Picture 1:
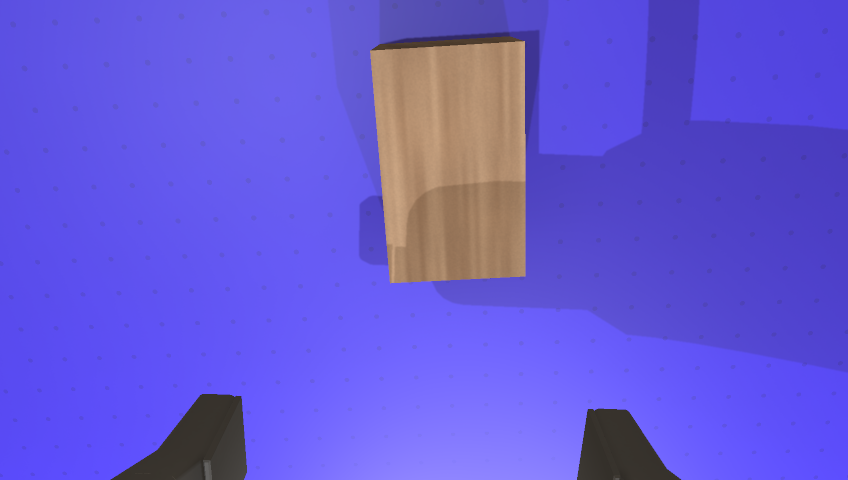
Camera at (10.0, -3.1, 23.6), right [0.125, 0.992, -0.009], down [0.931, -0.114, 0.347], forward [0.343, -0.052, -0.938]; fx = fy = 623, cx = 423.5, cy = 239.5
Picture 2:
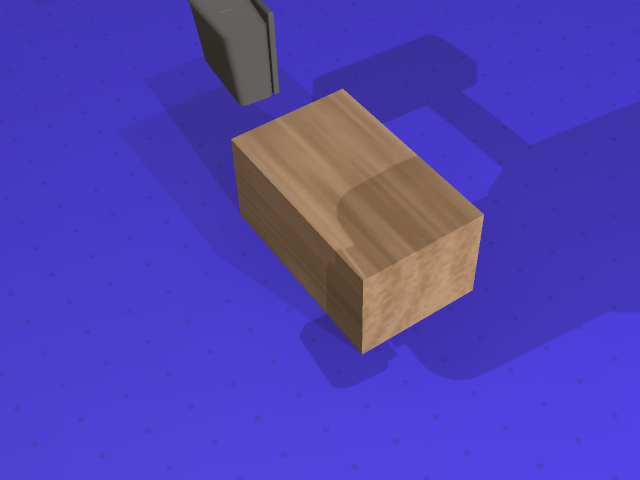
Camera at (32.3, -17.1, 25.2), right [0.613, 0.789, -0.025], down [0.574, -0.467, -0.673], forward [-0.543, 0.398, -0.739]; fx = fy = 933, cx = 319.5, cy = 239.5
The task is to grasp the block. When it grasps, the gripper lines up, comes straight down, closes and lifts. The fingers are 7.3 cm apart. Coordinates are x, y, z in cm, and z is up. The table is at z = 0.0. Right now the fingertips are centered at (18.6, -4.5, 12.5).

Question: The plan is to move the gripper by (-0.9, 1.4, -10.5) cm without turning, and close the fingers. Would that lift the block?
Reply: Yes
